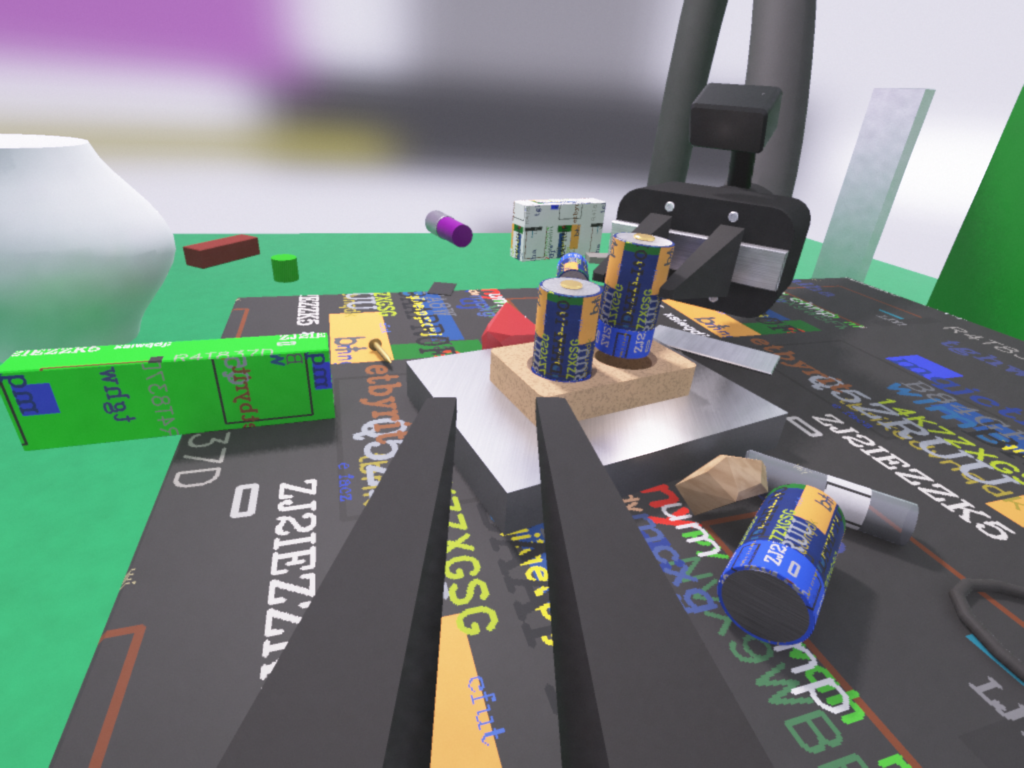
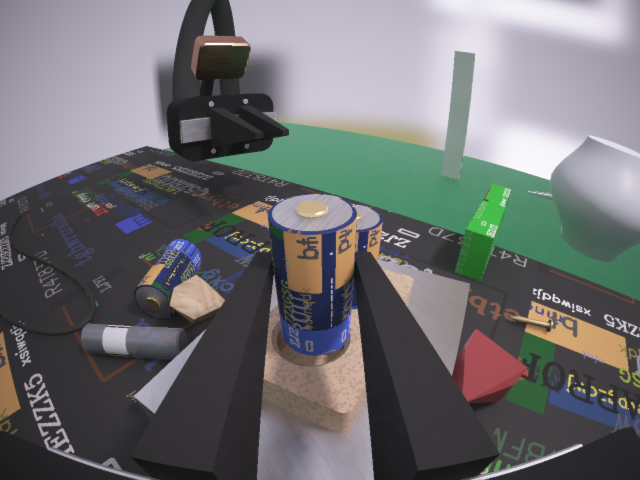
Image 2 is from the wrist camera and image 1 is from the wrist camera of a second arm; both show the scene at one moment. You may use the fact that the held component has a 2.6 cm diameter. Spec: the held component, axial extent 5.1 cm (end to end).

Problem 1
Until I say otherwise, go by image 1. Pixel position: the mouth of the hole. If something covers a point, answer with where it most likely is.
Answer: (623, 355)
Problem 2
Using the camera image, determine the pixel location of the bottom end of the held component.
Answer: (621, 347)
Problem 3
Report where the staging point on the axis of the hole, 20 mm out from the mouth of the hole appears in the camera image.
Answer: (630, 314)
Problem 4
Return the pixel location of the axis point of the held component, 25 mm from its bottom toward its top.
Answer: (632, 295)
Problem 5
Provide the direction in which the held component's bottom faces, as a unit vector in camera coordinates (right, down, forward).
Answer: [-0.10, 0.89, 0.45]
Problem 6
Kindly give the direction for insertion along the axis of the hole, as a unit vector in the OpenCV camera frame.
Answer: [-0.06, 0.88, 0.46]
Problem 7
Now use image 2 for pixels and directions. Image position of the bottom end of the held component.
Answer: (315, 329)
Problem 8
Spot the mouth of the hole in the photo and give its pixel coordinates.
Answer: (310, 335)
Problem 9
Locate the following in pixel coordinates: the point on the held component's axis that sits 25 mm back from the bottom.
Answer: (314, 278)
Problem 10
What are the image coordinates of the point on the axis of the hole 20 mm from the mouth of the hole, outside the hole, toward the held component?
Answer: (310, 296)
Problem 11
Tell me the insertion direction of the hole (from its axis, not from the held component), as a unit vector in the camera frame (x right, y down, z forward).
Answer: [-0.01, 0.86, 0.51]
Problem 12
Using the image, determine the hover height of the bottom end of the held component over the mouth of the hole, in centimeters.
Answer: 0.33
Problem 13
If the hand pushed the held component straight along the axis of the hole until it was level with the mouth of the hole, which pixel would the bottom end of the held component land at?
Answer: (315, 335)
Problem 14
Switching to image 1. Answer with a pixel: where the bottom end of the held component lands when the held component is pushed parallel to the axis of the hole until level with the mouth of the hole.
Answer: (619, 354)
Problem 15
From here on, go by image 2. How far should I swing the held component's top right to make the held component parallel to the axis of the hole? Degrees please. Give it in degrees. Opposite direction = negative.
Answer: 1
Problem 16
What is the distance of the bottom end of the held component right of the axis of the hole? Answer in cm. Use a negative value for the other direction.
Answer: 0.19
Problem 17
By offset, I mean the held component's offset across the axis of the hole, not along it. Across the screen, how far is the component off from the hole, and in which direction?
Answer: 1.9 mm to the right
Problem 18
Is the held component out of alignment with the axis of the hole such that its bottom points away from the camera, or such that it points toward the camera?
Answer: away
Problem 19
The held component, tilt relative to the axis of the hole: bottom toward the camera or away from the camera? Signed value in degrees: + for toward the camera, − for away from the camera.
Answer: -2
